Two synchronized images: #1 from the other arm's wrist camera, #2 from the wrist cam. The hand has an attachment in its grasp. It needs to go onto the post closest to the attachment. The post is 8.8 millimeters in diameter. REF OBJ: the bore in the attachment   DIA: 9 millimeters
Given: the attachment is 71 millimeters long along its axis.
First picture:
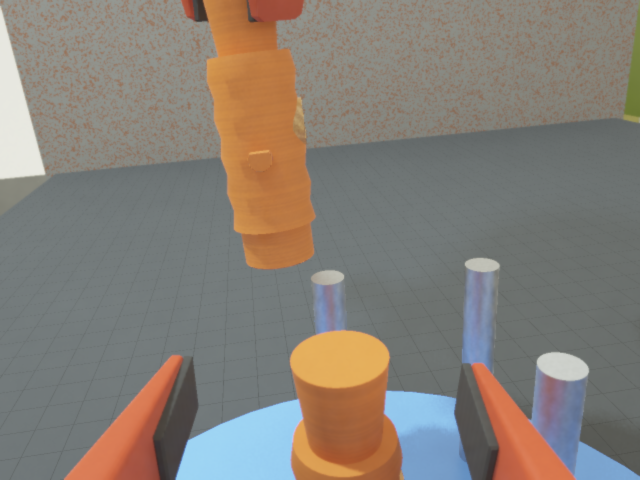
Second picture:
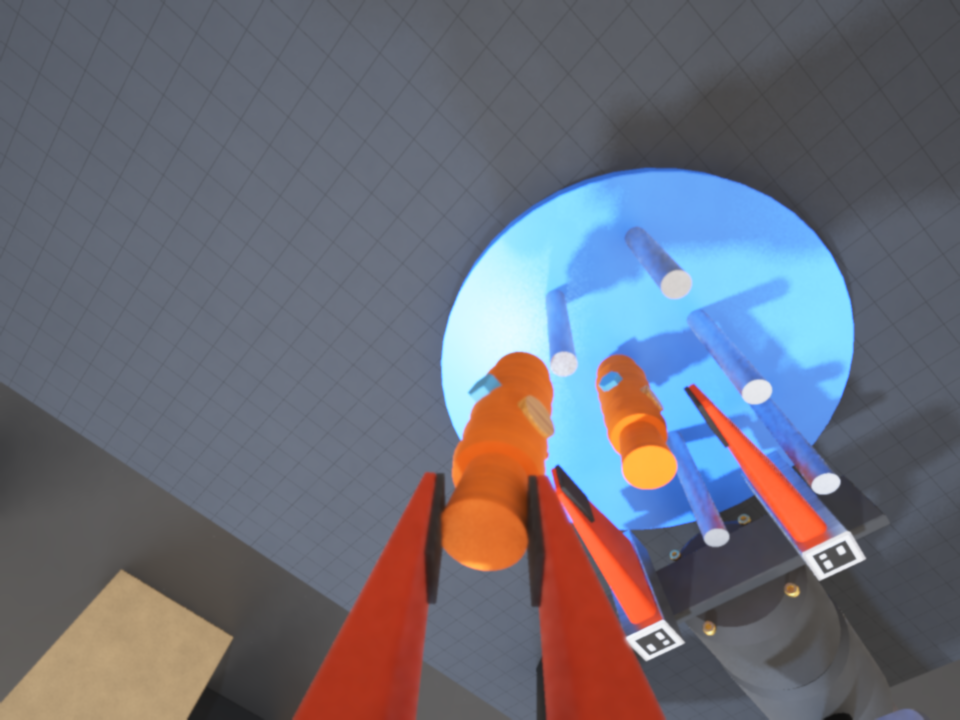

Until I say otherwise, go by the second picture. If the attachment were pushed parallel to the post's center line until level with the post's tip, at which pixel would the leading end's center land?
(521, 371)

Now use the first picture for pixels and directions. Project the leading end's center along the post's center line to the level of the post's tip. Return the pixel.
(282, 270)

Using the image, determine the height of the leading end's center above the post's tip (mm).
4.1 mm

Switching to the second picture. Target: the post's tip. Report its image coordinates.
(563, 364)

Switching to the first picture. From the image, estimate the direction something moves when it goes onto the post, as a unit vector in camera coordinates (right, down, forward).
[0.07, 0.93, 0.37]

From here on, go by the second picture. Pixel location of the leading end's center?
(520, 377)

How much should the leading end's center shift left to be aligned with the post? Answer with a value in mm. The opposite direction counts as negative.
-13.7

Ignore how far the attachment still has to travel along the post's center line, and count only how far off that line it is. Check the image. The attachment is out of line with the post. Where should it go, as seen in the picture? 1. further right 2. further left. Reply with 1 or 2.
1

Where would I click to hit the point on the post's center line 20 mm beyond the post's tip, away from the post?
(567, 395)

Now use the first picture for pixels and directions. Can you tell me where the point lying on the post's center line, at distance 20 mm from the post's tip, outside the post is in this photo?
(322, 205)

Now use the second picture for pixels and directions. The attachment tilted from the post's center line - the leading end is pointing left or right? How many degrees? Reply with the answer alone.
right, 5°

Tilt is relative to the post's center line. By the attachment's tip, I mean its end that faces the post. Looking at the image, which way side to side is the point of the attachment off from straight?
Right

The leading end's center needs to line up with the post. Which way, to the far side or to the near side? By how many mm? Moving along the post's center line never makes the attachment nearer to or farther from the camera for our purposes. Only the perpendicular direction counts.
near side, 2.0 mm

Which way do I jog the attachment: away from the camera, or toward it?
toward

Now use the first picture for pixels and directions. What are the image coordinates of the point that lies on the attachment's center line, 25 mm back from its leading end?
(266, 166)

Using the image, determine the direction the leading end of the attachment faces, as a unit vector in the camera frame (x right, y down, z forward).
[0.13, 0.95, 0.29]

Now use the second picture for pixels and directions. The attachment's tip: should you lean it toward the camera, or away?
toward

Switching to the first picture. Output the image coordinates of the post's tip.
(327, 277)

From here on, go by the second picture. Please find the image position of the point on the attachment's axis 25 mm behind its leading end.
(511, 417)

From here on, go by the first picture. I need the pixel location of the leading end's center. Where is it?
(280, 257)

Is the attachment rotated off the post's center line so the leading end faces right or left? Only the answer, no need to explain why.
right
